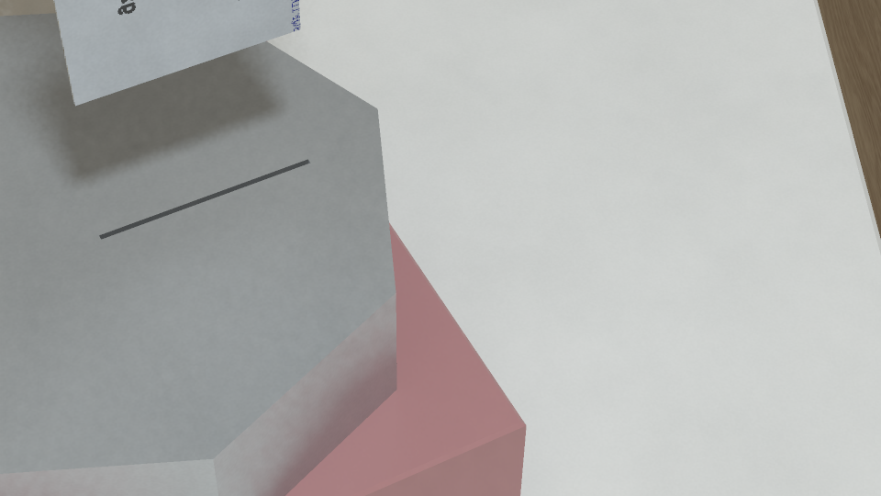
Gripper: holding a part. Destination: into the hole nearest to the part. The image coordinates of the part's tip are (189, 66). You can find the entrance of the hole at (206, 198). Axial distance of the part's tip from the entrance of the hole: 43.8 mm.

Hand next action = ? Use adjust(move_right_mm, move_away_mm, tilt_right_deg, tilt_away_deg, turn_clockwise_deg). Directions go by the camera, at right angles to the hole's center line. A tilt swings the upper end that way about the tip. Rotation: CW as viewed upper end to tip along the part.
adjust(0.0, 0.0, 0, 0, 0)
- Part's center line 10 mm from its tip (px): (185, 32)
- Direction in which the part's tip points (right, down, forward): [-0.01, 0.65, 0.76]
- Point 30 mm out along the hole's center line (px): (195, 110)
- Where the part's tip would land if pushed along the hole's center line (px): (206, 198)
